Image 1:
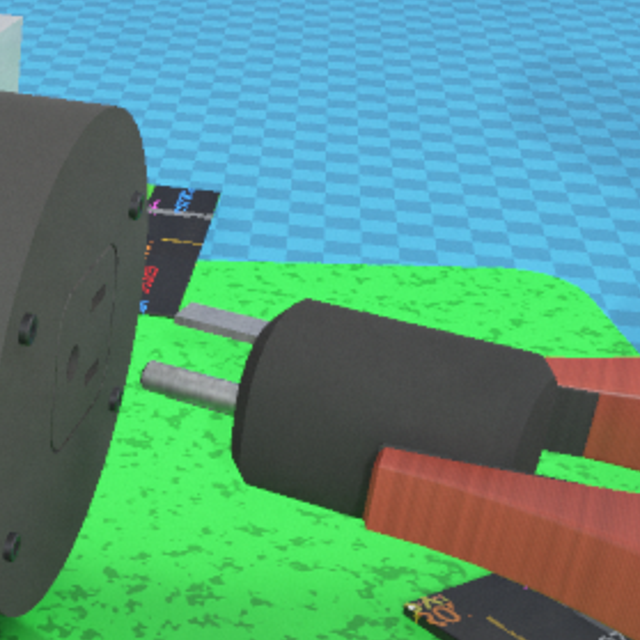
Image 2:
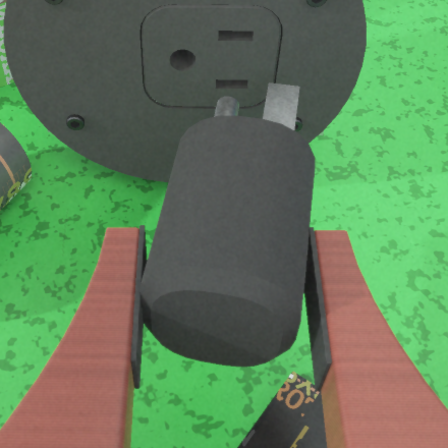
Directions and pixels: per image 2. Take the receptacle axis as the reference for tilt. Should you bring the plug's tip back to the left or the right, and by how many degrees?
The left, 9.9°
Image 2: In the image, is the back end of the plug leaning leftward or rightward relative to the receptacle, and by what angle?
Leftward, 9.9°
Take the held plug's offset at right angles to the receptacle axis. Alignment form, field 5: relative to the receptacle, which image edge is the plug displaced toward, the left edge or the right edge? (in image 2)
Right edge
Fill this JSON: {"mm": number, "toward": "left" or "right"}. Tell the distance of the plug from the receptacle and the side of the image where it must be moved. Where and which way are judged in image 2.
{"mm": 9, "toward": "left"}
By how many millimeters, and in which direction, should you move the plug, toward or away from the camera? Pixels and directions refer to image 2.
5 mm toward the camera
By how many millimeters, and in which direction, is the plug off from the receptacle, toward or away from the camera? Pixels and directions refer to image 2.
5 mm away from the camera
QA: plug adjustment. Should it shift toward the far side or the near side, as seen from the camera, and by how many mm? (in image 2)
Near side, 5 mm
